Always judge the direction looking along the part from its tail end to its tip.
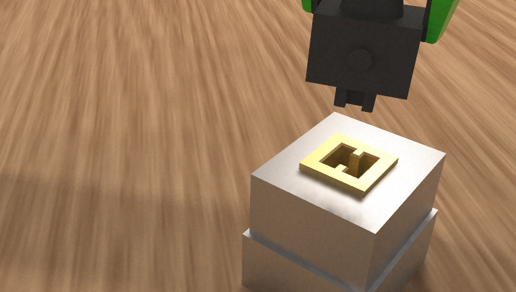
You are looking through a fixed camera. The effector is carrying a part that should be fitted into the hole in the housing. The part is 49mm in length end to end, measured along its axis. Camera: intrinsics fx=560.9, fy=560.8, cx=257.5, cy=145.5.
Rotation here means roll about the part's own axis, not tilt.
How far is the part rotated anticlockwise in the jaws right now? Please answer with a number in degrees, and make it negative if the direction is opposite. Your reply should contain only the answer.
16
